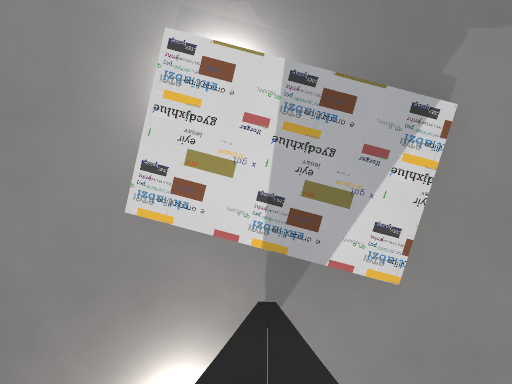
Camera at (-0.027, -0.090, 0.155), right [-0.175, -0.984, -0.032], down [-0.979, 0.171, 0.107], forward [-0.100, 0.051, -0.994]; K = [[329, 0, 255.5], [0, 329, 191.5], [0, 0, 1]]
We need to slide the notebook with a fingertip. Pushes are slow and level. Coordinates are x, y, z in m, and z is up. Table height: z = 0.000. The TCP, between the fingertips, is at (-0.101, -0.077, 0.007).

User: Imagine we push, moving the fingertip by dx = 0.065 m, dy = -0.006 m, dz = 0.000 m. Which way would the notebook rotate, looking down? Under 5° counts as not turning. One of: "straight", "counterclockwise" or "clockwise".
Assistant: clockwise

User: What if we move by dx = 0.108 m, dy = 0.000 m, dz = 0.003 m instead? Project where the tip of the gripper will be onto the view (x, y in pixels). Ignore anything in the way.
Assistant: (223, 82)

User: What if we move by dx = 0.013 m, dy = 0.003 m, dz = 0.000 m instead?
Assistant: (256, 289)

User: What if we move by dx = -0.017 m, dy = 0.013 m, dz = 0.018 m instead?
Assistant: (244, 378)

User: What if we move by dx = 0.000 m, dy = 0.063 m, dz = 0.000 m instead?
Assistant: (139, 335)
